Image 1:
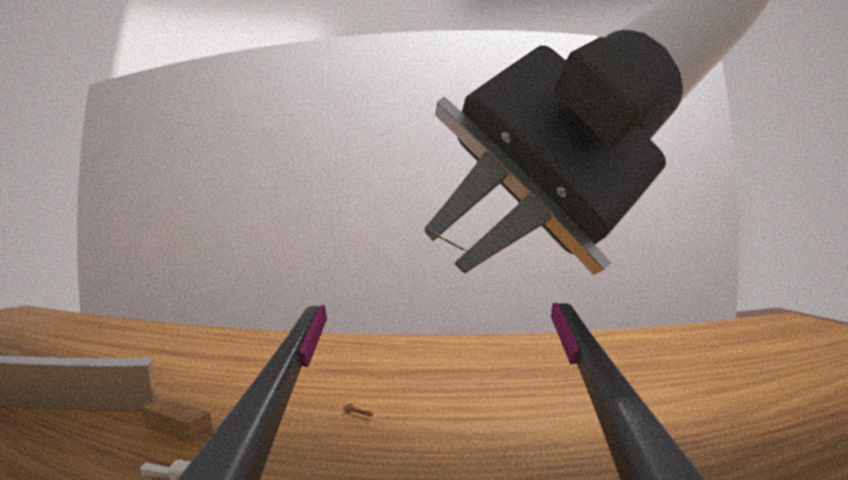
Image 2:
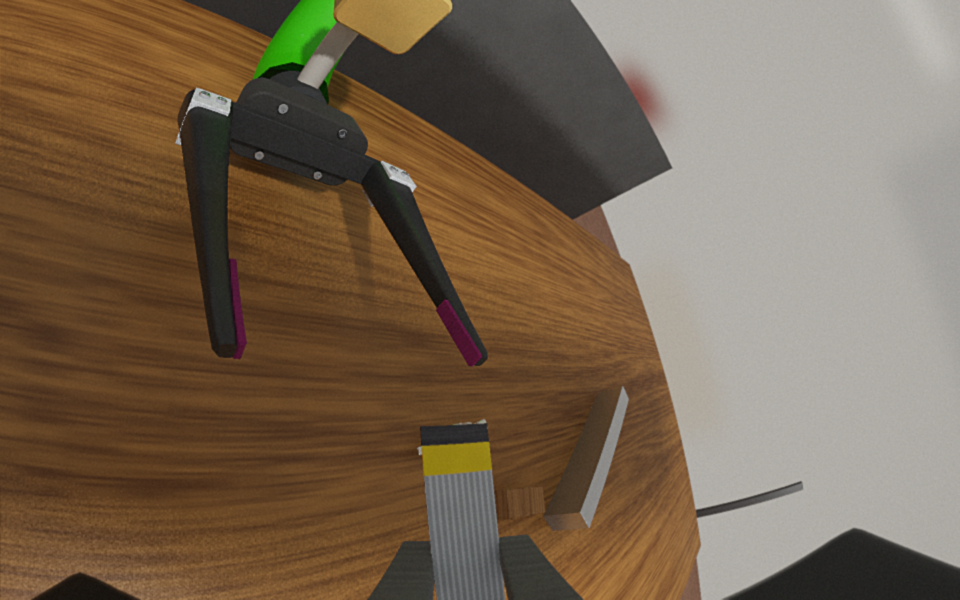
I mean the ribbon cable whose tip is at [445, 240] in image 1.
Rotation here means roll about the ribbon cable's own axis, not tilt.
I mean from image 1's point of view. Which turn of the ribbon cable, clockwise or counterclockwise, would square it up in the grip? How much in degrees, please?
Clockwise, 18 degrees
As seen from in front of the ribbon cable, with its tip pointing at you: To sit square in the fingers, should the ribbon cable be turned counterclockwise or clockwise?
Clockwise
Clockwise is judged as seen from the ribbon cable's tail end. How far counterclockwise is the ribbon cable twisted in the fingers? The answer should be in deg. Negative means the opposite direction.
-18
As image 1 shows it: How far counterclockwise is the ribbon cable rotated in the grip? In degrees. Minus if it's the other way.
+18
